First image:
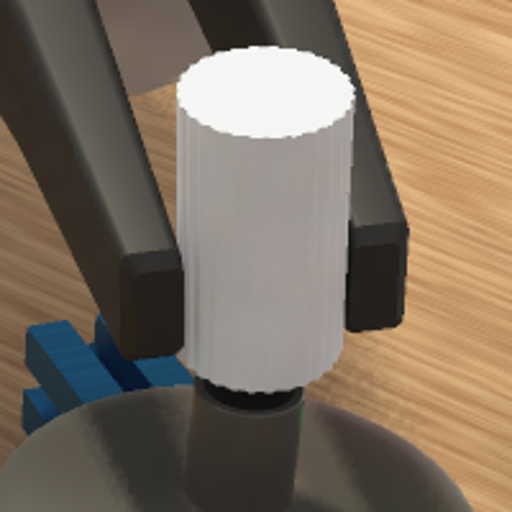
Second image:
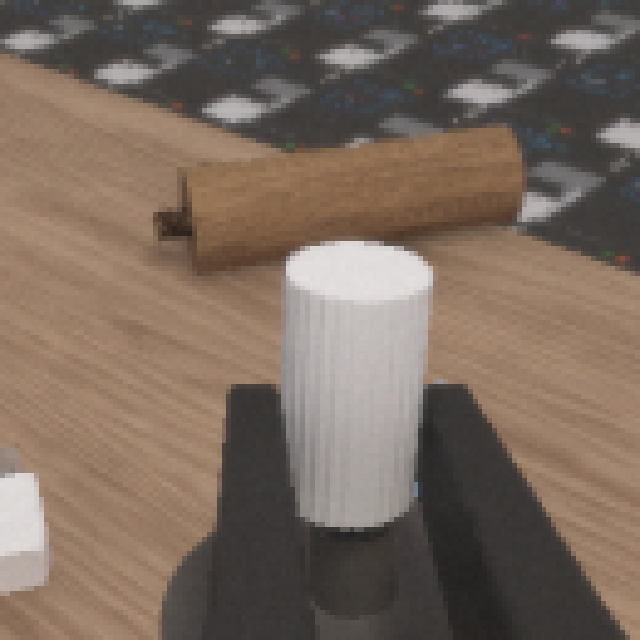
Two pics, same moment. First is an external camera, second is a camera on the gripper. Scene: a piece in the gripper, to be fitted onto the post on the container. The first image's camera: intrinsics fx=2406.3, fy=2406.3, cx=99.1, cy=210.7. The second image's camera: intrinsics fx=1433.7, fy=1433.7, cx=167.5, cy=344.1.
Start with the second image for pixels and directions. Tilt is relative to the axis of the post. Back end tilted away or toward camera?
away
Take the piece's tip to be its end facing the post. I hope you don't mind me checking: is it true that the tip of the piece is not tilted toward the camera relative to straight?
No
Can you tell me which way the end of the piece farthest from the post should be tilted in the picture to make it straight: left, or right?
Left
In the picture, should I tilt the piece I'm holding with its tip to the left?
No
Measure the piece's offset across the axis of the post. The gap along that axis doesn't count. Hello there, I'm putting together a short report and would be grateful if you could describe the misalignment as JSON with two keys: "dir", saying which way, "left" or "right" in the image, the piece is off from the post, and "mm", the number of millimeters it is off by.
{"dir": "left", "mm": 0.8}
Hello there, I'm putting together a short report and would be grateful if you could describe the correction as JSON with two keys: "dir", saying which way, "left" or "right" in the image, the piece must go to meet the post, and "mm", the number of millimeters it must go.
{"dir": "right", "mm": 0.8}
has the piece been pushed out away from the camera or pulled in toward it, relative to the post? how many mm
pulled in toward the camera, 1.2 mm
